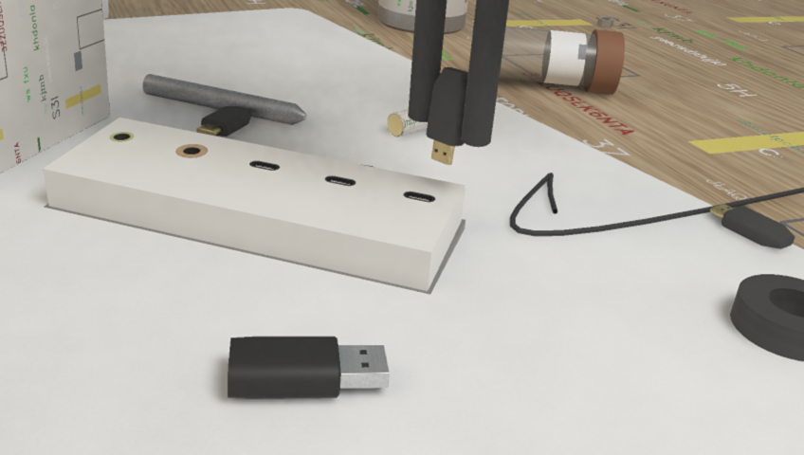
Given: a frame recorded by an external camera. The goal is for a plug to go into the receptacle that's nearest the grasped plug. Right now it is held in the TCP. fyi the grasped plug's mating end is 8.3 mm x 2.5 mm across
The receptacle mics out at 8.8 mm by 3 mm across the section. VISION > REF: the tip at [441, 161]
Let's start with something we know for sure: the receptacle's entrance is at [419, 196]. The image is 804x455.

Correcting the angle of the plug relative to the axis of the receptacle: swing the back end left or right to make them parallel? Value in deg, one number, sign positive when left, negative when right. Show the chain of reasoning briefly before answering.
Tip at [441, 161]
20 mm back along its center line: [451, 101]
If it were straight, that would be at [447, 104]
The difference has a component of 4.0 px right
At about 3.2 px/mm, that's 4.0 / 3.2 = 1.2 mm
Its back end leans asin(1.2 / 20) = 3° that way, so its tip points left
Answer: 3

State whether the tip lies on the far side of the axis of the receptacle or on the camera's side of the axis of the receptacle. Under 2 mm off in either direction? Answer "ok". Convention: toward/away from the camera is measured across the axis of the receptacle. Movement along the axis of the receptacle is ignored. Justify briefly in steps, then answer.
Tip at [441, 161], receptacle at [419, 196]
Gap along the axis ≈ 9.8 mm
Pushed straight in, it lands at [438, 188]
Its miss has a component of 10.3 px away from the camera
Scale that way ≈ 1.48 px/mm
Offset = 10.3 / 1.48 = 7.0 mm
Answer: Far side

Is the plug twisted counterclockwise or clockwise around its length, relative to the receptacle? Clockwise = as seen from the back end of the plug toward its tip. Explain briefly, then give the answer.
Across its tip, its midline runs from [431, 157] to [450, 165]
Matched to the receptacle, that would run from [429, 159] to [453, 164]
So it's rolled about 28° clockwise
Answer: Clockwise

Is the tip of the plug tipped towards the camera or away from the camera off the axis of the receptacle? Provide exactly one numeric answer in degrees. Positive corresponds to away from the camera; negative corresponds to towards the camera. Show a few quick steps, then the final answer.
Tip at [441, 161]
20 mm back along its center line: [451, 101]
If it were straight, that would be at [447, 104]
The difference has a component of 4.6 px away from the camera
At about 1.24 px/mm, that's 4.6 / 1.24 = 3.7 mm
Its back end leans asin(3.7 / 20) = 11° that way, so its tip points towards the camera
Answer: -11
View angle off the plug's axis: 74°
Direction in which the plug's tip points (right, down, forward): [-0.14, 0.93, 0.35]
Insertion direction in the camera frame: [-0.06, 0.85, 0.52]
